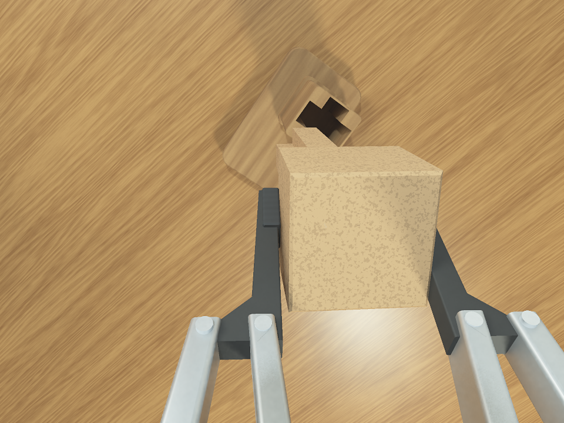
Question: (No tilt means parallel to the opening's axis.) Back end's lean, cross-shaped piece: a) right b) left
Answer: a

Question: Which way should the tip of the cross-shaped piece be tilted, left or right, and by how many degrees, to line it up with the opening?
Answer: Right, 2 degrees

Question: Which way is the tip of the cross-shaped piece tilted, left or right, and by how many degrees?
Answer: Left, 2 degrees

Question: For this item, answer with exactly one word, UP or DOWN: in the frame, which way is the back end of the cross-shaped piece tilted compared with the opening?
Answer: UP

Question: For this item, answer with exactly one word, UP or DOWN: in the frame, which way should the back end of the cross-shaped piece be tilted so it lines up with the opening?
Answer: DOWN

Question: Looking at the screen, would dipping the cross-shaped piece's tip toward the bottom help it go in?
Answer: No

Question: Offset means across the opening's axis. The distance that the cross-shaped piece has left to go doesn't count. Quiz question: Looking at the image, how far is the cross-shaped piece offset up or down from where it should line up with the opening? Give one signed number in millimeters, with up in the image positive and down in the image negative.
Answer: -11 mm

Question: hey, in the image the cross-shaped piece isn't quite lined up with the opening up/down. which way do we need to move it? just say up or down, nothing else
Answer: up

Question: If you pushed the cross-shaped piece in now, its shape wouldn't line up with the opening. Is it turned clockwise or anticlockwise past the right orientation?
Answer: It's turned anticlockwise past it.

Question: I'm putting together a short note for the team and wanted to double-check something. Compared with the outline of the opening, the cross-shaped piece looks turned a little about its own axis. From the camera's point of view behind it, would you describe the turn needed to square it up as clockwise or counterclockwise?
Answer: Clockwise

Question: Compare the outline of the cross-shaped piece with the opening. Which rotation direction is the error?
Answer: Counterclockwise

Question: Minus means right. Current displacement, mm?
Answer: 15 mm
